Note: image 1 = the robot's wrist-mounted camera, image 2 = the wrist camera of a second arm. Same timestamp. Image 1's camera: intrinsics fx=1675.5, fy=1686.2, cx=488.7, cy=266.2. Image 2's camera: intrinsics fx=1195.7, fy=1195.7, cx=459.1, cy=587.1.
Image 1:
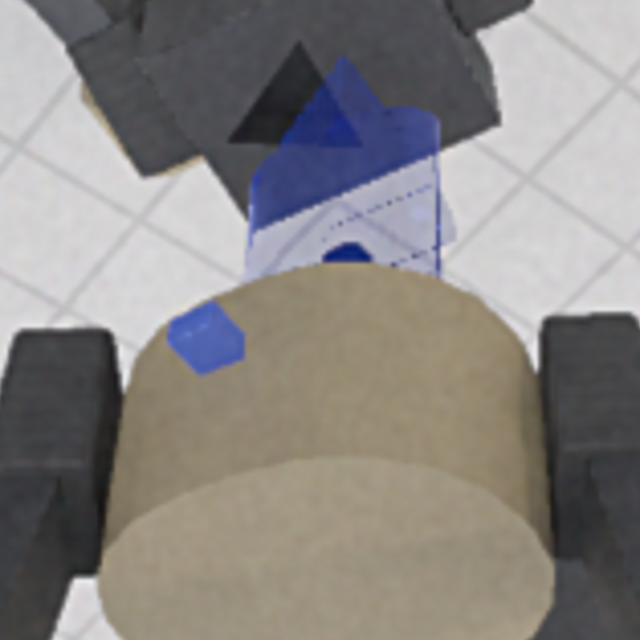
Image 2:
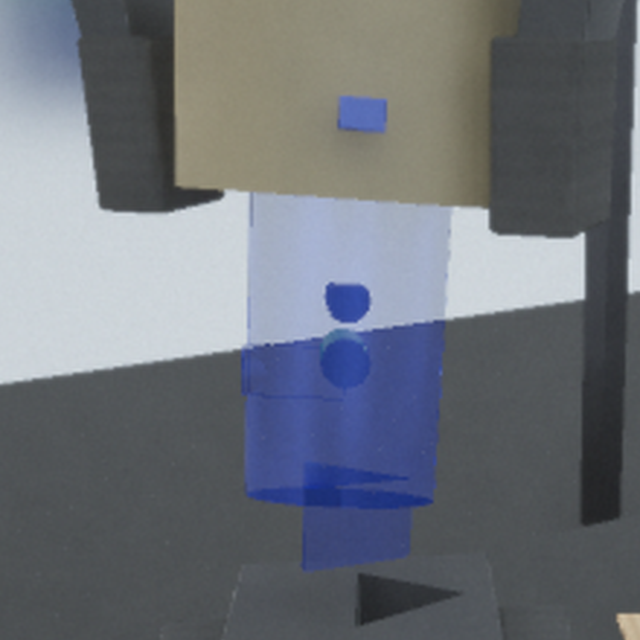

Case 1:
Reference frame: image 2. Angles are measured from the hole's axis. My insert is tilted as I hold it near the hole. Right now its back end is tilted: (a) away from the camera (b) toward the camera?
a
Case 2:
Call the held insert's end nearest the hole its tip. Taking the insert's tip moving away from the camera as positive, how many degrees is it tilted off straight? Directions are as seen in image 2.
-6°
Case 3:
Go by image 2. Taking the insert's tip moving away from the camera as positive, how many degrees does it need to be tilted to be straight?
6°
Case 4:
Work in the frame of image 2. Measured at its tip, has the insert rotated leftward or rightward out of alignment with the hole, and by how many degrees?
Leftward, 6°
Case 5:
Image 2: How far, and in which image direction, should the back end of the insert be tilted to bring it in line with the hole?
6° to the left
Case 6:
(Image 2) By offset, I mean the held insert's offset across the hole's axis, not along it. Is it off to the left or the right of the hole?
left
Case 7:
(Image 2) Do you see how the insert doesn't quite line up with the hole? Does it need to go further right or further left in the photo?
It needs to go further right.
